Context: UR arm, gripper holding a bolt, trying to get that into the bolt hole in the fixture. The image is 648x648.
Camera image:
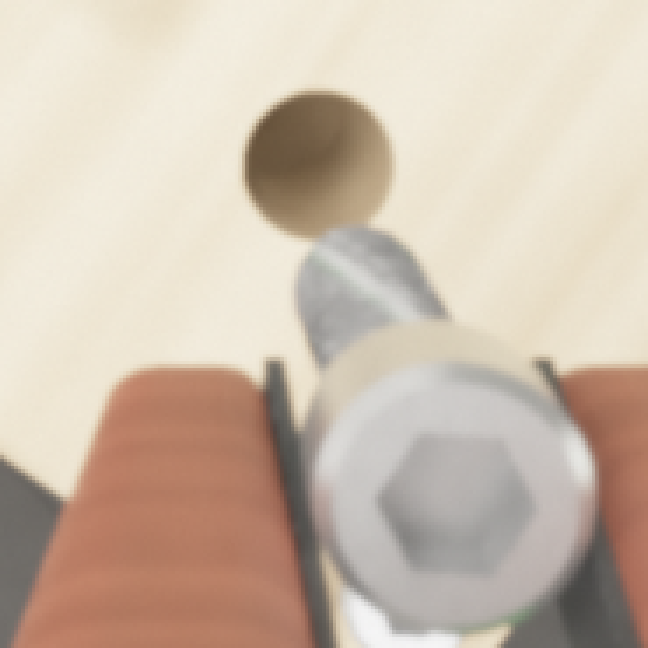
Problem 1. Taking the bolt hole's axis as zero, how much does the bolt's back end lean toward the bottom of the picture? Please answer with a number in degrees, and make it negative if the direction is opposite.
0
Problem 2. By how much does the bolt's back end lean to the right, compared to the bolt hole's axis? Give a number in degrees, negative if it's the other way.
-3
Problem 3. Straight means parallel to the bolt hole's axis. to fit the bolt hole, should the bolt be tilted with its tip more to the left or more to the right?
left
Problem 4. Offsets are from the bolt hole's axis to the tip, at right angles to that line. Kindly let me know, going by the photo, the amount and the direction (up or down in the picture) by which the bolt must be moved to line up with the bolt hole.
Up, 2.5 mm
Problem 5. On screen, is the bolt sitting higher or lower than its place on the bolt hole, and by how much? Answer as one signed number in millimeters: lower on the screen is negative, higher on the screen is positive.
-2.5 mm
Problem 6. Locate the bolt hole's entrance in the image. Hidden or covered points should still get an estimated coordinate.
x=318, y=165
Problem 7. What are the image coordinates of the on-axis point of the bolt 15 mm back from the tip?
x=402, y=386
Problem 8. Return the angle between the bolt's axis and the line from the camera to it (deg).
15°
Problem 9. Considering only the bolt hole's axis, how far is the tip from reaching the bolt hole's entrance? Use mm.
Hard to tell when looking along the axis: probably 8 to 23 mm. A look from the side would settle it.
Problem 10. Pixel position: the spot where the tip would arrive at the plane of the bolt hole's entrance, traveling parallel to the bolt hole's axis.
x=308, y=217
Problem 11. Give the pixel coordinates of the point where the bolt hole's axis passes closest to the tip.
x=371, y=233
